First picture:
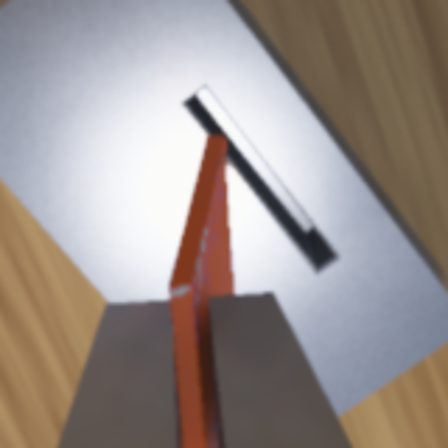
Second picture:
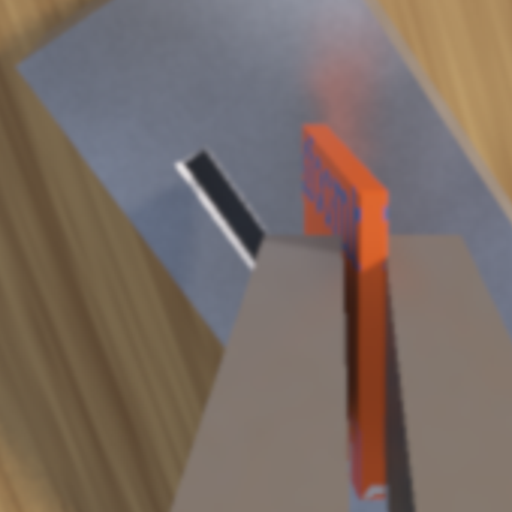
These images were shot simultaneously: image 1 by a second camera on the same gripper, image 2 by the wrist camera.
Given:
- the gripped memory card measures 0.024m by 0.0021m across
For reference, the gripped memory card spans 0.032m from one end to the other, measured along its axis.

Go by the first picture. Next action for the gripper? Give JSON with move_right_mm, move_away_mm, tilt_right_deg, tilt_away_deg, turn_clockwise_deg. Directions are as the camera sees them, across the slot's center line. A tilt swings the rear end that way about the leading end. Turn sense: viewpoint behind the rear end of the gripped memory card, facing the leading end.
{"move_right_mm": 5.4, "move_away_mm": -2.8, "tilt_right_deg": 9, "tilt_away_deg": -4, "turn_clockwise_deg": -34}
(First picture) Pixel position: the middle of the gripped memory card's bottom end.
(222, 240)
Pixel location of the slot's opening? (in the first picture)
(262, 182)
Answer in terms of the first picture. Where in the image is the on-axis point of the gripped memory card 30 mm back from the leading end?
(192, 392)
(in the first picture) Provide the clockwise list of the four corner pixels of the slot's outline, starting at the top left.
(184, 103), (205, 88), (337, 256), (317, 271)
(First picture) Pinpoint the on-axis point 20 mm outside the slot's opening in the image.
(277, 248)
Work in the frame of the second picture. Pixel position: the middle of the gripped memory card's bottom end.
(314, 250)
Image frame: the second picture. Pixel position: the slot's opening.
(265, 257)
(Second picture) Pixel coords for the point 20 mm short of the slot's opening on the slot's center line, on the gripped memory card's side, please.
(256, 331)
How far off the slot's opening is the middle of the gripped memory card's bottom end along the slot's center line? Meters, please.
0.0080 m
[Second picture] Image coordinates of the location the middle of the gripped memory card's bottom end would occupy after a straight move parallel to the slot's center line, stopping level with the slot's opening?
(315, 224)
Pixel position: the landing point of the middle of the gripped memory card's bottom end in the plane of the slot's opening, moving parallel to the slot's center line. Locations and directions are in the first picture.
(219, 214)
